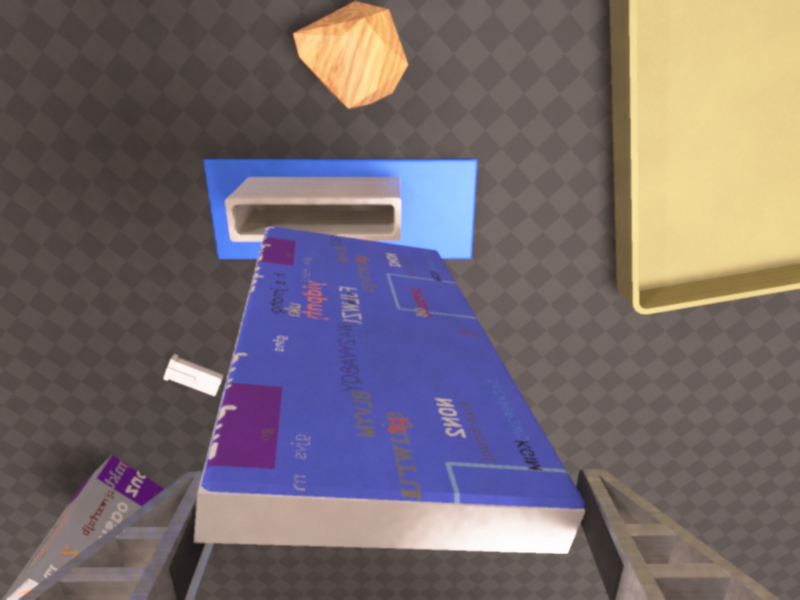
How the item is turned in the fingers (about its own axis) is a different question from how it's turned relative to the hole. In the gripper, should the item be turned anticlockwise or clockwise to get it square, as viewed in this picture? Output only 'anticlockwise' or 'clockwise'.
anticlockwise

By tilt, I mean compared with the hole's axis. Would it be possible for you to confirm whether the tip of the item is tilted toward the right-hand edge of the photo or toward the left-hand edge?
It is tilted toward the left-hand edge.

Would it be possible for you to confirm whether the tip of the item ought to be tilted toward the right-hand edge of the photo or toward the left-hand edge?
It ought to be tilted toward the right-hand edge.

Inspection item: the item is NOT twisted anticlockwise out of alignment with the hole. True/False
True

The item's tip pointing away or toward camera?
away

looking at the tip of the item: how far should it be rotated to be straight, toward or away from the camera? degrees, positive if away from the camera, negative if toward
-3°

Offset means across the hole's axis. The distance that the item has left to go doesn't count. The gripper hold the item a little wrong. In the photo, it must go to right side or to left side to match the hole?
Left side
